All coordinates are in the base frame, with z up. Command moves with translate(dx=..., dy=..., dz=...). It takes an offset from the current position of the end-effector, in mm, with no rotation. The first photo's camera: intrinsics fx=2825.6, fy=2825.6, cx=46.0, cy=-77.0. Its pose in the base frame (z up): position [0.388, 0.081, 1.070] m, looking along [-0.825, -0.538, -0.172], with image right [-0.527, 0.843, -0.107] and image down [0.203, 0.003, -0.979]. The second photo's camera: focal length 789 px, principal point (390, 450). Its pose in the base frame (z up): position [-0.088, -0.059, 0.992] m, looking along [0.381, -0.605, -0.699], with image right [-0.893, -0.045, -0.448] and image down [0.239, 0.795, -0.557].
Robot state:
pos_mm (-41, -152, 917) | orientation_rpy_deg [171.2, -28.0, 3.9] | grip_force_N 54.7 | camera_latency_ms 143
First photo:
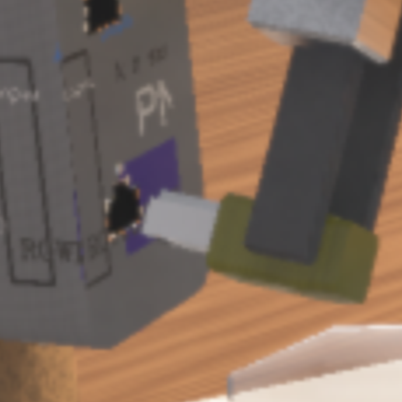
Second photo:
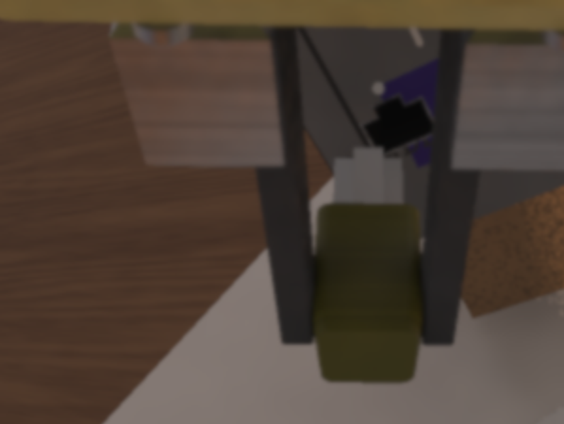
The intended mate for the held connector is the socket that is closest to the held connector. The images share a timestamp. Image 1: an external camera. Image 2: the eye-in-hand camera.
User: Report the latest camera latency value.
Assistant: 143 ms
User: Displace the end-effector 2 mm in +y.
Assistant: translate(dx=0, dy=2, dz=0)
